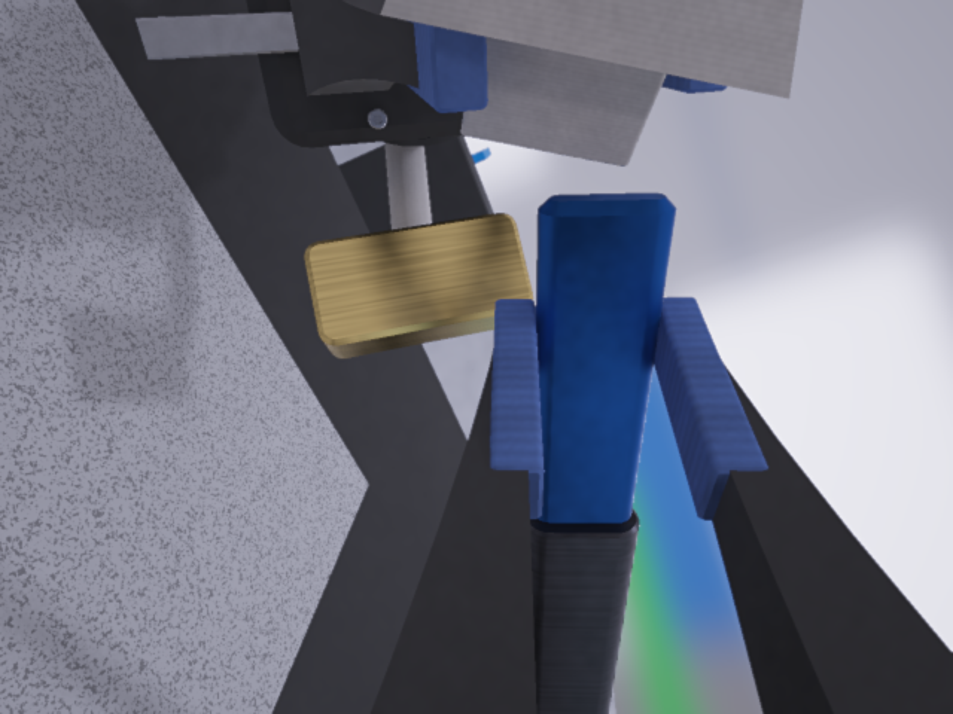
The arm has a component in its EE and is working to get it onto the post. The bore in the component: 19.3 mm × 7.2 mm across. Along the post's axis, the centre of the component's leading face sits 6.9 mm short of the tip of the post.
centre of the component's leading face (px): [545, 130]
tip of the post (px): [607, 196]
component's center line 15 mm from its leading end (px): [577, 15]
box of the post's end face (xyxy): [549, 192, 665, 201]
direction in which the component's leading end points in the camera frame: [-0.16, 0.57, 0.81]
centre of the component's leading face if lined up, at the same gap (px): [611, 141]
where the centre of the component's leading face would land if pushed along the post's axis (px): [544, 181]
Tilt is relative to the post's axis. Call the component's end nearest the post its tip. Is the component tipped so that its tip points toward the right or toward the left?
Its tip points toward the left.
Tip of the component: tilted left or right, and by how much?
Left by 14°
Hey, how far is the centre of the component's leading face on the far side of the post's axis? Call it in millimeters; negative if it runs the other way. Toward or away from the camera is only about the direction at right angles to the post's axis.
7.3
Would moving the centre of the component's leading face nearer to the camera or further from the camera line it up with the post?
nearer
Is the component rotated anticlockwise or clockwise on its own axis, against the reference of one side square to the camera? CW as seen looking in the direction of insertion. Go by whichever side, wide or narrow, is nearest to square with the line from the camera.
anticlockwise
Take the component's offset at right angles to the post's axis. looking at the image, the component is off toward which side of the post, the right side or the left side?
the left side
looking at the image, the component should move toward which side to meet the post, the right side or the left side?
the right side
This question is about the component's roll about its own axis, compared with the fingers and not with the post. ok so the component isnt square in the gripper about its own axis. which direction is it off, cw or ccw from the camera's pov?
cw
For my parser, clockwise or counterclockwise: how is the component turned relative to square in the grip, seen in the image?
clockwise
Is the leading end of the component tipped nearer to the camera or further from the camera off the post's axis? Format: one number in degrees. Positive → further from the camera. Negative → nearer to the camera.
20
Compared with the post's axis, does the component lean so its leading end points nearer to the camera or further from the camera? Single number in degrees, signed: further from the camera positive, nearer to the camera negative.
20
